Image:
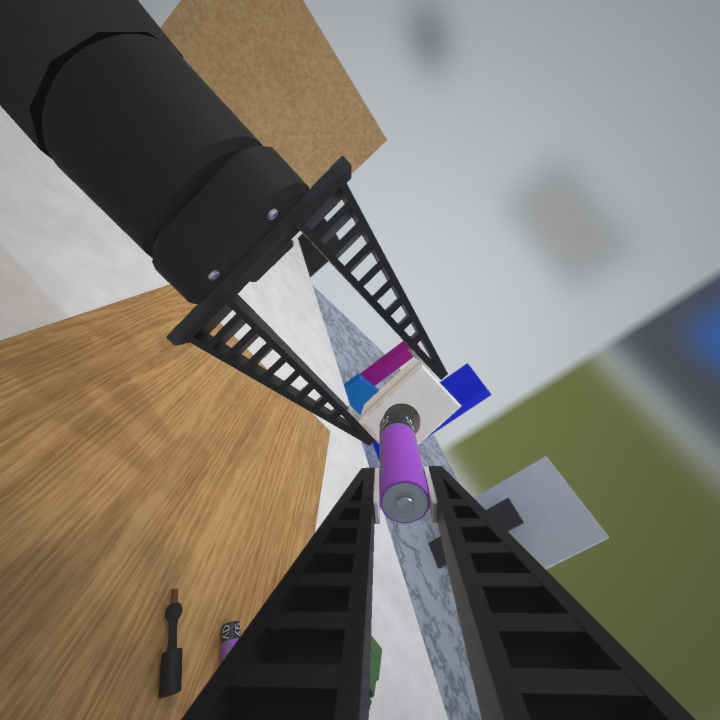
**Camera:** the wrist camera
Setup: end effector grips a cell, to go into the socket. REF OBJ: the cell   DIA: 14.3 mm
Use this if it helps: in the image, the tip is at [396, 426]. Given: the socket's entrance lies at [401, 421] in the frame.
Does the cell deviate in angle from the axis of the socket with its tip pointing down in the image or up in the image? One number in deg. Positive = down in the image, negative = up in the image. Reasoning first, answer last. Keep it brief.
Tip at [396, 426]
50 mm back along its center line: [404, 502]
If it were straight, that would be at [402, 471]
The difference has a component of 32.4 px down in the image
At about 3.45 px/mm, that's 32.4 / 3.45 = 9.4 mm
Its tail end leans asin(9.4 / 50) = 11° that way, so its tip points up in the image
Answer: -11
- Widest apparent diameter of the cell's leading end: 34 px
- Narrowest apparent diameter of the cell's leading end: 31 px
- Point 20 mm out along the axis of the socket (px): [404, 433]

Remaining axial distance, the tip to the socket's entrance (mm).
Unclear from nearly end-on: roughly 7 to 24 mm. A look from the side would help.
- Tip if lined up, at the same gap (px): [402, 427]
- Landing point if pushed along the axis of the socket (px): [395, 421]
